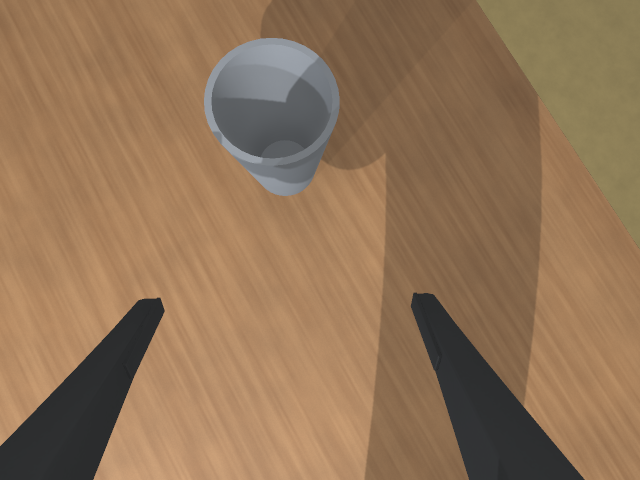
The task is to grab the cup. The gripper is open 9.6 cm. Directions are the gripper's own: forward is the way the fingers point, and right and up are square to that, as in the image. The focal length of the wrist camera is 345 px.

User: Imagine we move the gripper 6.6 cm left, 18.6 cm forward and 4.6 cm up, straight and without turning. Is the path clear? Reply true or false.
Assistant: false

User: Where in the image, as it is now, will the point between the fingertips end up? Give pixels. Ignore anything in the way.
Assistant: (208, 87)
